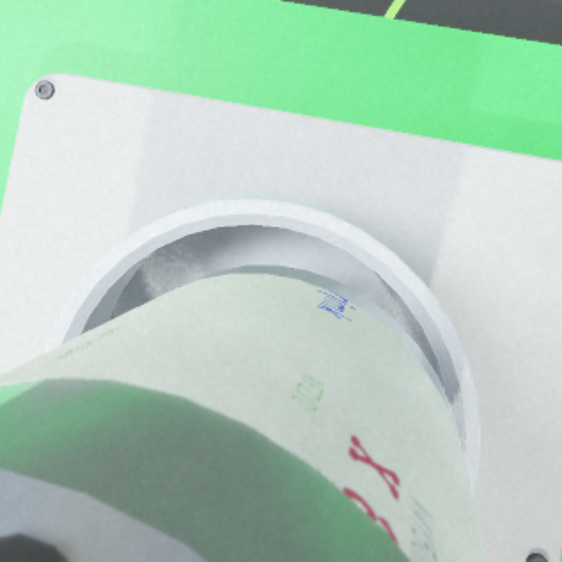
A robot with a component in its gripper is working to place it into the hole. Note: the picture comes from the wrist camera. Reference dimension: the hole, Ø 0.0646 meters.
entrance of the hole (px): (250, 423)
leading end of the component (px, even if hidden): (272, 443)
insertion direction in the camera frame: [0.09, 0.08, 0.99]
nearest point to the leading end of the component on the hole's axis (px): (249, 435)
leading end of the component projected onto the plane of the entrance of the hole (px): (272, 431)
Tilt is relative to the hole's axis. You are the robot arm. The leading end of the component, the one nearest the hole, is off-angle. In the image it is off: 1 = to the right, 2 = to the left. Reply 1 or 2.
1
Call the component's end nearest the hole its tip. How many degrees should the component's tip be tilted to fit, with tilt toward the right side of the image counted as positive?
-11°
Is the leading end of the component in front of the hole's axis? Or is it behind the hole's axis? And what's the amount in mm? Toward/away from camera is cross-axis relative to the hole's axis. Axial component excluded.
1.0 mm behind
